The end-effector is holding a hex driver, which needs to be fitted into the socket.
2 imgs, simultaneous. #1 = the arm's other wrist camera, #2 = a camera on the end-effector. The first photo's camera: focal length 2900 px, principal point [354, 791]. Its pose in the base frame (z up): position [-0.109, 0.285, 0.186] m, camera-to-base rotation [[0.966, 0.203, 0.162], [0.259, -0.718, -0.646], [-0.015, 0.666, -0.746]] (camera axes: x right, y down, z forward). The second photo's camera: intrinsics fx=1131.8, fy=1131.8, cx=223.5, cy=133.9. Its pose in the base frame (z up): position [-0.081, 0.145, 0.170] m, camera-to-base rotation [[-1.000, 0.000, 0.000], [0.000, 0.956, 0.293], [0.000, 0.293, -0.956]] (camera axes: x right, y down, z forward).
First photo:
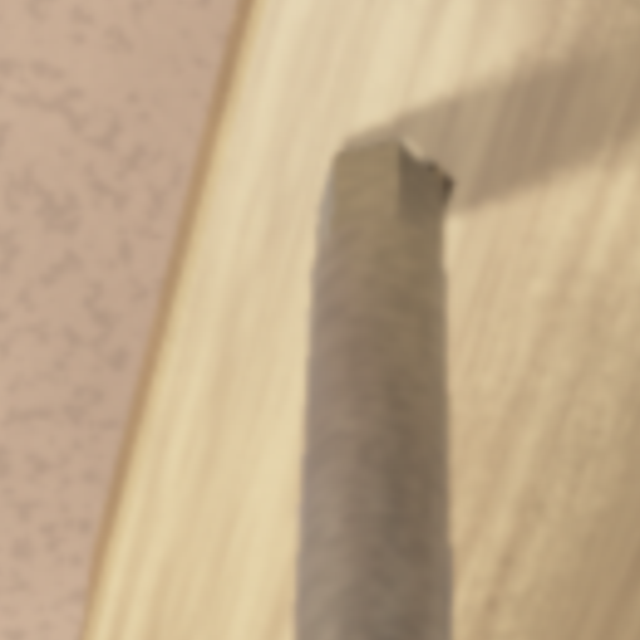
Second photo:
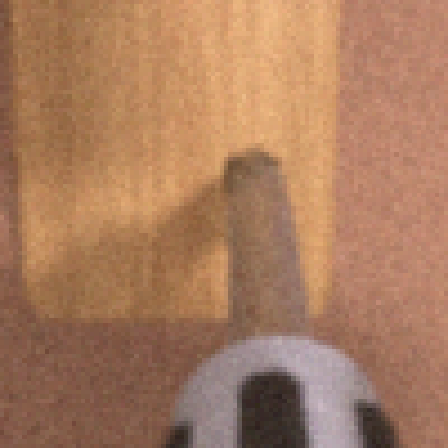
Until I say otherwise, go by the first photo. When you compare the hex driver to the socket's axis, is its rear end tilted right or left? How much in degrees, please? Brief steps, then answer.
Leading end at [380, 192]
30 mm back along its center line: [375, 471]
If it were straight, that would be at [375, 471]
The difference has a component of 0.0 px left
At about 18.33 px/mm, that's 0.0 / 18.33 = 0.0 mm
Its rear end leans asin(0.0 / 30) = 0° that way
Answer: 0°
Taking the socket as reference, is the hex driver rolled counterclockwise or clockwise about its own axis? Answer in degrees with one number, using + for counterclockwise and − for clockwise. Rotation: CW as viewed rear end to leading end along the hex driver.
0
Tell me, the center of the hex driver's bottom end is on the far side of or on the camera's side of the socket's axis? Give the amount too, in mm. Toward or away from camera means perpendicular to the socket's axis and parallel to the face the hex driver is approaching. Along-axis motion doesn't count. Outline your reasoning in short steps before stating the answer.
The first photo: leading end at [380, 192], socket at [387, 197]
The second photo: leading end at [257, 185], socket at [252, 176]
Let g be the gap along the axis, d the offset away from the first photo's camera, and s the offset to the right in the first photo
s ≈ -0.4 mm
In the first photo it looks -0.3 mm out along the axis: 0.5 g + 0.87 d = -0.3
In the second photo it looks 1.2 mm out along the axis: 0.33 g - 0.93 d + 0.17 s = 1.2
Solving: g = 1.1 mm, d = -1.0 mm
Answer: 1.0 mm to the camera's side
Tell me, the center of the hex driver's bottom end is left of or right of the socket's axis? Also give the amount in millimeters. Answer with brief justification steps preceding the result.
Leading end at [380, 192], socket at [387, 197]
Gap along the axis ≈ 1.2 mm
Pushed straight in, it lands at [380, 183]
Its miss has a component of 7.1 px left
Scale that way ≈ 15.95 px/mm
Offset = 7.1 / 15.95 = 0.4 mm
Answer: 0.4 mm left
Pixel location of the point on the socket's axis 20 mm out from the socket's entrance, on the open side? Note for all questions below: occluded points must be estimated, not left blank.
[385, 373]
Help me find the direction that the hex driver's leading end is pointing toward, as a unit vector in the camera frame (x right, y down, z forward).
[0.02, -0.67, 0.75]
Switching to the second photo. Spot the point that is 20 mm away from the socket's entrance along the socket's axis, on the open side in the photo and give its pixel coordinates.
[256, 232]
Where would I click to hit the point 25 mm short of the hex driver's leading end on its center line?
[263, 259]
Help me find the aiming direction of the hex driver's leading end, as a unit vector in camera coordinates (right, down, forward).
[0.00, -0.29, 0.96]
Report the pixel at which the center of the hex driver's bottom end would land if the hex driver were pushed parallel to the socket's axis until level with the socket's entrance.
[257, 182]
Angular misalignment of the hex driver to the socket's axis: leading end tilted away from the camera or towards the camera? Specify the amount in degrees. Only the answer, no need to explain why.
0°
